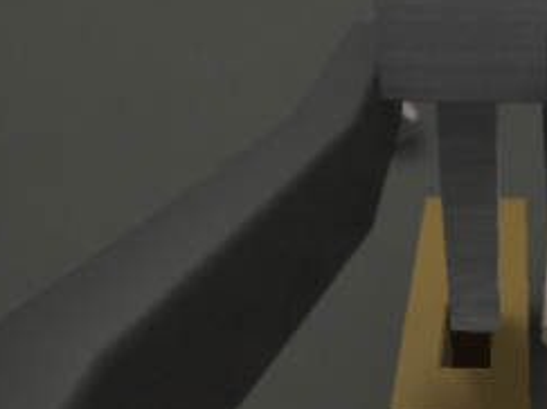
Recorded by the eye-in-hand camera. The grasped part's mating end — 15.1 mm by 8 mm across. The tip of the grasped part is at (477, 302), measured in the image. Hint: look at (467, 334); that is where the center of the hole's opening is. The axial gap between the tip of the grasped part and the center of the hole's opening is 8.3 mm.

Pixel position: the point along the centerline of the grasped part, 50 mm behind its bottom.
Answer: (468, 53)

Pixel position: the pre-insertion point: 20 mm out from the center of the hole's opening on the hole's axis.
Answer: (463, 258)

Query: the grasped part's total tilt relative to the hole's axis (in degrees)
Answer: 0.0°
